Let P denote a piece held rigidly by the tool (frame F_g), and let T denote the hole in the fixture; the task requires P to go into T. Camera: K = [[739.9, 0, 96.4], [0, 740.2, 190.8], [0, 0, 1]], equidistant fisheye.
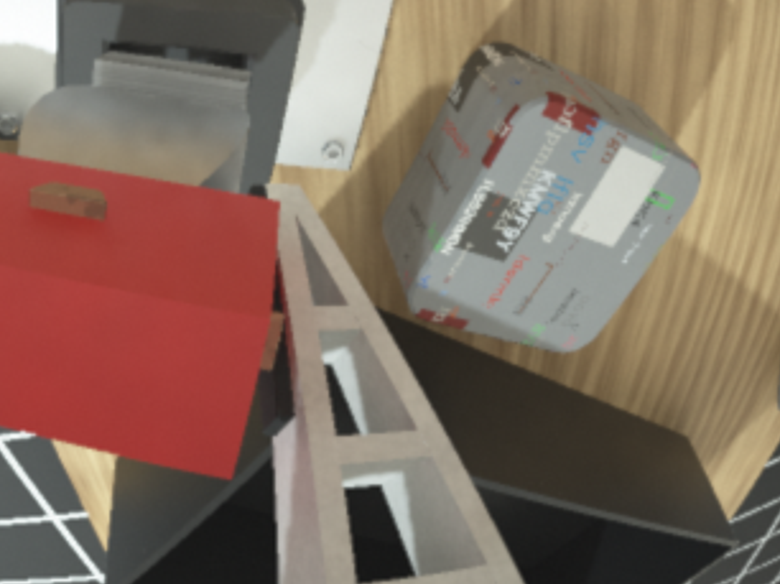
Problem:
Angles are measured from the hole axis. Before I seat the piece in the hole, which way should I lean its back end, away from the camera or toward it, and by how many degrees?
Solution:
Away from the camera, by 19 degrees.

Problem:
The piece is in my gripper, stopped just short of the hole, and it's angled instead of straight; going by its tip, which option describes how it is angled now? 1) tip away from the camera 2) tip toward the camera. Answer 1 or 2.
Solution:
1

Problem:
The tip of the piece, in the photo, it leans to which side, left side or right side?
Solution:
right

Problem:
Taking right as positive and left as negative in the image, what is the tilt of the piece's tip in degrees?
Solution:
9°
